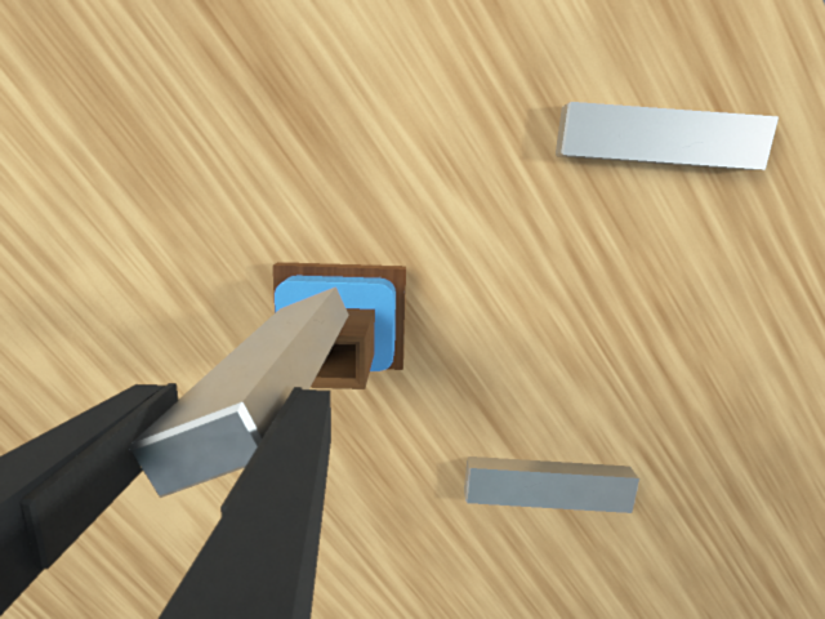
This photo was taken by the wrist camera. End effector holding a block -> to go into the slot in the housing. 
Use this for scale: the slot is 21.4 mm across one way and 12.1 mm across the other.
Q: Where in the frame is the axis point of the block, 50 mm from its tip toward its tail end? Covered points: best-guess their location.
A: (263, 374)
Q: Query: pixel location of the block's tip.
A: (315, 311)
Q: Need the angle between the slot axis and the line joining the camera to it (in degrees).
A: 24.3°
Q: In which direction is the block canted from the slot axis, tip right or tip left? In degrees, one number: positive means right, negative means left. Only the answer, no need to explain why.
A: 0.0
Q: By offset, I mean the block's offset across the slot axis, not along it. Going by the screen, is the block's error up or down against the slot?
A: The error is up on the screen.
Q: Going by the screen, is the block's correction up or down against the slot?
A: The correction is down on the screen.
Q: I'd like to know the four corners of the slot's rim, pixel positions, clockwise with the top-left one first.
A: (289, 343), (354, 346), (355, 380), (290, 378)
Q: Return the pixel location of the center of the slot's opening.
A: (322, 362)
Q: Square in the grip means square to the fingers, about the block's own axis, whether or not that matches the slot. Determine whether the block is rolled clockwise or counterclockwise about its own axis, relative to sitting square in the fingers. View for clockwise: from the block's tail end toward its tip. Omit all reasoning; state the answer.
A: Counterclockwise
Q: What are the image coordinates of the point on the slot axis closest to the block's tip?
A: (319, 367)
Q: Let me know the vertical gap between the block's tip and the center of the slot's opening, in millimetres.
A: 4 mm
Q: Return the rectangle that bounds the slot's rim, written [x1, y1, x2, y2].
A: [289, 343, 355, 380]
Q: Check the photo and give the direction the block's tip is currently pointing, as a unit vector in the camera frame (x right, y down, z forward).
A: [0.01, -0.26, 0.97]
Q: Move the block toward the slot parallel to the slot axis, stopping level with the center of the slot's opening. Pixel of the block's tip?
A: (317, 307)
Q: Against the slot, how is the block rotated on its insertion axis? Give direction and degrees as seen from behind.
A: Anticlockwise 23.5°
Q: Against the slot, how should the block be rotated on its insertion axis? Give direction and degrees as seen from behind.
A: Clockwise 23.5°
